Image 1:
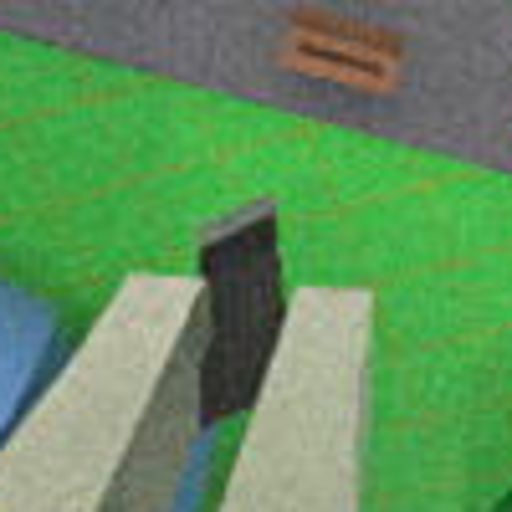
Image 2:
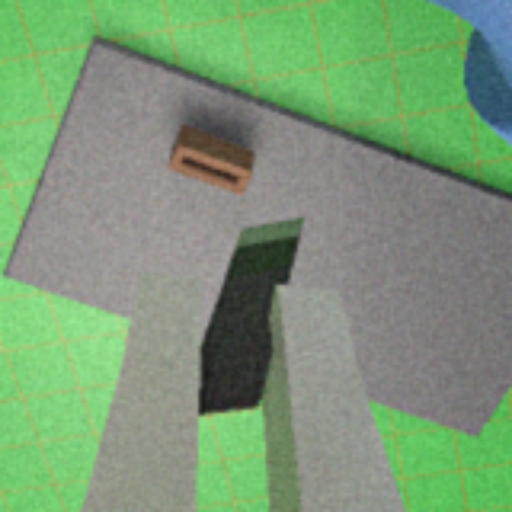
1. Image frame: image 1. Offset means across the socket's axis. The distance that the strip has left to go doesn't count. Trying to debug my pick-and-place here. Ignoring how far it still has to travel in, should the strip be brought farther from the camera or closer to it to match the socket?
Closer
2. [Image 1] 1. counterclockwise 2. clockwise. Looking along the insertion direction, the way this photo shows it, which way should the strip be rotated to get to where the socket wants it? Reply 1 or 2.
2
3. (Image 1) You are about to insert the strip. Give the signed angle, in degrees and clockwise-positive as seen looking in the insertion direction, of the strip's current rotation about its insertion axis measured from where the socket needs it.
-41°
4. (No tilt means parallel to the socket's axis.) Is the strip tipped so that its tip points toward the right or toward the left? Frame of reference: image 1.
Its tip points toward the left.
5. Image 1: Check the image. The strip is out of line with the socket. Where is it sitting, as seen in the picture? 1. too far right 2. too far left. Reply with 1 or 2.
2
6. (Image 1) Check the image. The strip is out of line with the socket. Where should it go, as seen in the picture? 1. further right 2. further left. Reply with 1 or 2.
1
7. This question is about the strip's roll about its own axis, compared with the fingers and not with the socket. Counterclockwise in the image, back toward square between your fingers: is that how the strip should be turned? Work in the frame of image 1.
No
